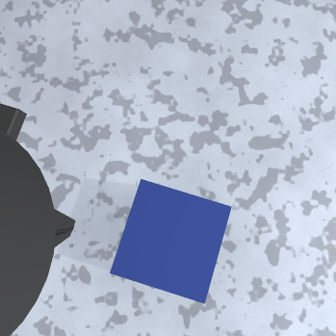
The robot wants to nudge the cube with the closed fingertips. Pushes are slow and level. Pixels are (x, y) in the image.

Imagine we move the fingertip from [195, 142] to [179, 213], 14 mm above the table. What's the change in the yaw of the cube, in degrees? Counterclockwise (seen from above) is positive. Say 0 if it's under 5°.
0

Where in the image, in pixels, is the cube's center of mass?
[173, 236]

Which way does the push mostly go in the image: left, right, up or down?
down
